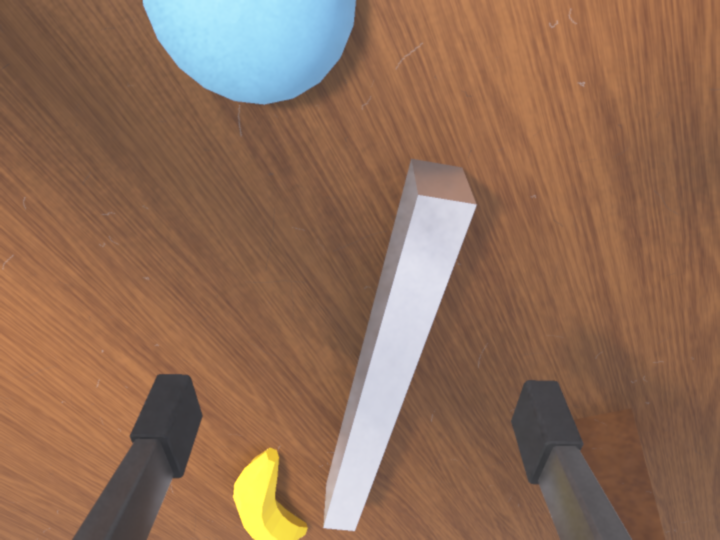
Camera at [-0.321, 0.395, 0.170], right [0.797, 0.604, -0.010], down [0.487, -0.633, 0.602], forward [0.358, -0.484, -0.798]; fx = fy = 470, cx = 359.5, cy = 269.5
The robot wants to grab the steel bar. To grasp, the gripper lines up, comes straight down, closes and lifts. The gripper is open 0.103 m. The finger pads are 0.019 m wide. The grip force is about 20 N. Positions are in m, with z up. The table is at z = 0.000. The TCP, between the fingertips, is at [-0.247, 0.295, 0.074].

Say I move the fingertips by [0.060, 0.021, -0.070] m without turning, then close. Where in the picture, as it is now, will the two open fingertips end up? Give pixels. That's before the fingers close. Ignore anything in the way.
[378, 301] and [598, 304]

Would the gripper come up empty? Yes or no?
Yes

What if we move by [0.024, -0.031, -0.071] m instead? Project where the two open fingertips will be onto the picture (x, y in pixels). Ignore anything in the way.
[256, 330] and [464, 334]

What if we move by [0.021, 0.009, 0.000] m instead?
[267, 407] and [579, 413]
